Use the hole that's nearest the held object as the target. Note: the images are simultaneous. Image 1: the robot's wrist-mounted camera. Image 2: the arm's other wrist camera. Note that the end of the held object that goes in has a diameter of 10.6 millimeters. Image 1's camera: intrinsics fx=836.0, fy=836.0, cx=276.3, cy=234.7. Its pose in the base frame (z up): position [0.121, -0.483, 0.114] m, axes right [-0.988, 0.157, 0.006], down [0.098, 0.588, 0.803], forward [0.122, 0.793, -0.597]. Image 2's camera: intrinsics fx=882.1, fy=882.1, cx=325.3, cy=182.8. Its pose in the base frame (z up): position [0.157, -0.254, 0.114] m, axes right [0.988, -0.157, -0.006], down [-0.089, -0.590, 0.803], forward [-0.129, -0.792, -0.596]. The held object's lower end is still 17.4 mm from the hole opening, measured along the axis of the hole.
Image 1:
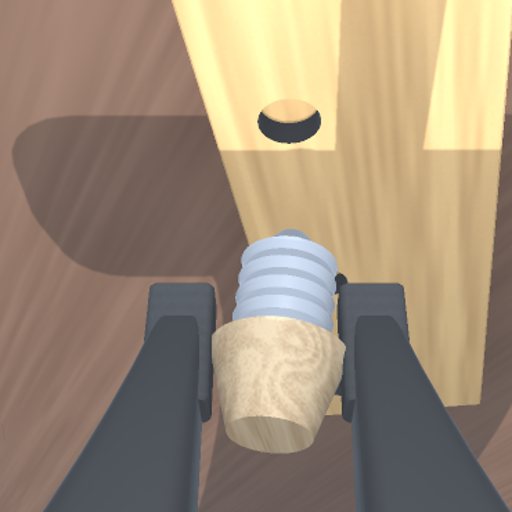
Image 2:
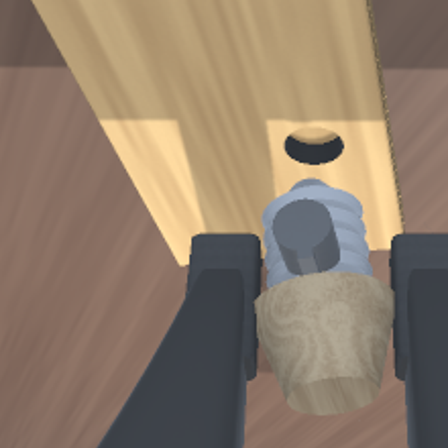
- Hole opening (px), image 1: [289, 121]
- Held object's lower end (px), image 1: [292, 238]
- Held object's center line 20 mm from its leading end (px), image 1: [280, 339]
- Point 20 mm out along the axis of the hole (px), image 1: [291, 211]
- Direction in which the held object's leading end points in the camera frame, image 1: [0.10, -0.80, 0.60]
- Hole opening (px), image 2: [313, 146]
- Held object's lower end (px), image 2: [309, 188]
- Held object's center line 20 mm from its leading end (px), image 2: [321, 295]
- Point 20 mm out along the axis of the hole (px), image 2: [312, 237]
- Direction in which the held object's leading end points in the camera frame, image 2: [-0.10, -0.80, 0.59]
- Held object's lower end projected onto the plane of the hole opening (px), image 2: [310, 108]
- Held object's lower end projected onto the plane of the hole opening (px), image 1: [290, 162]
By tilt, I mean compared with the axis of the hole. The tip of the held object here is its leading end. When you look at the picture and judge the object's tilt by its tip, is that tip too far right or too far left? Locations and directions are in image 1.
The tip is too far right.
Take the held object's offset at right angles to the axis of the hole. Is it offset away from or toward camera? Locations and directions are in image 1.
Away
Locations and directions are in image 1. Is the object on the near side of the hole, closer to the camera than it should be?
No
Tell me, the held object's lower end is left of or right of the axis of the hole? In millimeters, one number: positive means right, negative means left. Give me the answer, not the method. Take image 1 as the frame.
0.1
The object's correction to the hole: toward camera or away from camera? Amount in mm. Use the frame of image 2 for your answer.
Away from camera, 10.6 mm.
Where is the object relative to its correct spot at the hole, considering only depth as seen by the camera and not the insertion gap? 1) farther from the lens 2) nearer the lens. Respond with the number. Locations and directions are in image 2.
2
